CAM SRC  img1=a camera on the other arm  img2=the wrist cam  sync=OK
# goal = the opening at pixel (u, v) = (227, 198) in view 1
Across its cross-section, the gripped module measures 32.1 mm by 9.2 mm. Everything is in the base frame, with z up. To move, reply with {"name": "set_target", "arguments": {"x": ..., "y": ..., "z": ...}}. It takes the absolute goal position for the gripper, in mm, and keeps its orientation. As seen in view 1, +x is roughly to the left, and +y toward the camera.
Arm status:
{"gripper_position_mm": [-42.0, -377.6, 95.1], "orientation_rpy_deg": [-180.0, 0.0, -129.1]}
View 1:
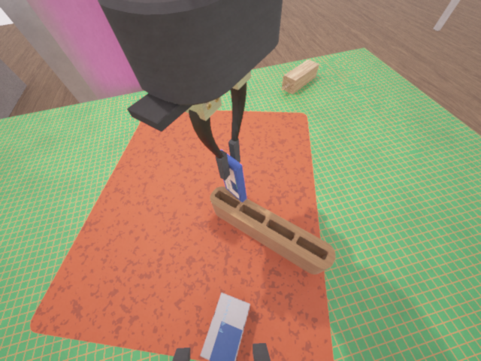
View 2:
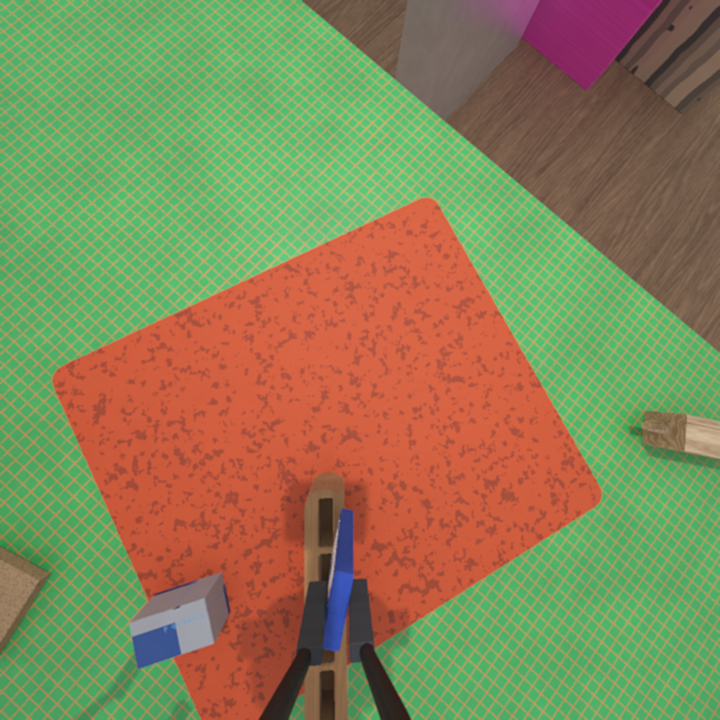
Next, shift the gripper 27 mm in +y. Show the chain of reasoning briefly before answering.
Now at [-42.0, -377.6, 95.1]
Move by [0.0, 27.0, 0.0]
x: -42.0 + 0.0 = -42.0
y: -377.6 + 27.0 = -350.6
z: 95.1 + 0.0 = 95.1
Answer: {"name": "set_target", "arguments": {"x": -42.0, "y": -350.6, "z": 95.1}}
